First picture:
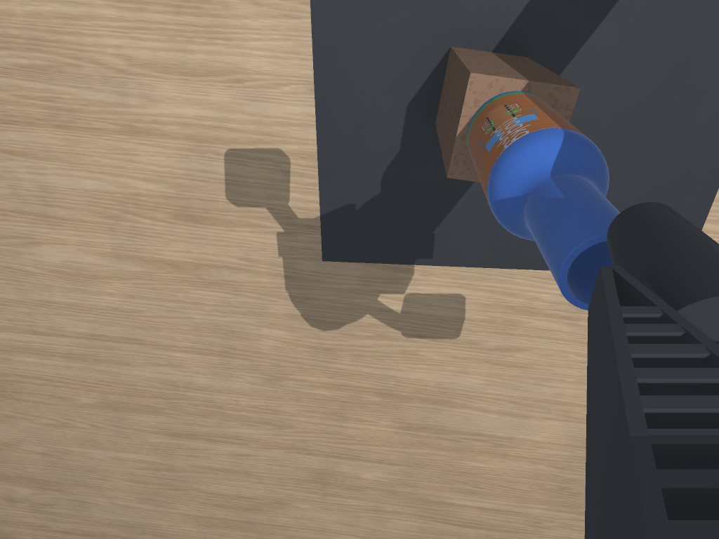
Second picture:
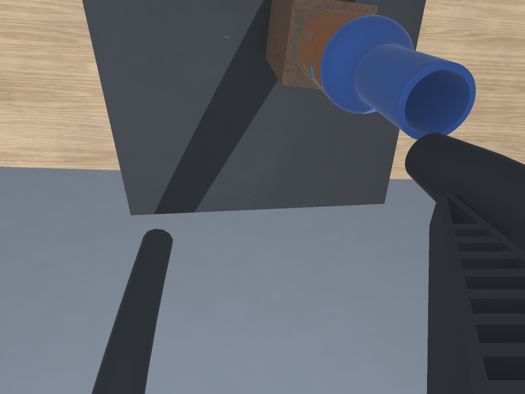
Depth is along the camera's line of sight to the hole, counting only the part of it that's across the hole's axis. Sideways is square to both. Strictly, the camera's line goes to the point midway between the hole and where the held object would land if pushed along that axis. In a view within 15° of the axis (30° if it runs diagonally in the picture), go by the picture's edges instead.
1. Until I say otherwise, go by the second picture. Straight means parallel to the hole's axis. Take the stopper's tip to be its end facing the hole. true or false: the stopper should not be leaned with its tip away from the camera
false
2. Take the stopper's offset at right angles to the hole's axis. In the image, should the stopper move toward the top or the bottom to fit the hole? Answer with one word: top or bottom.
top
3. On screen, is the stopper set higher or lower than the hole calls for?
lower
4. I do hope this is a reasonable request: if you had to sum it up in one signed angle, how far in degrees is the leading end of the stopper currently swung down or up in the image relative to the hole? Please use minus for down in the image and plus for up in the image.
-4.0°
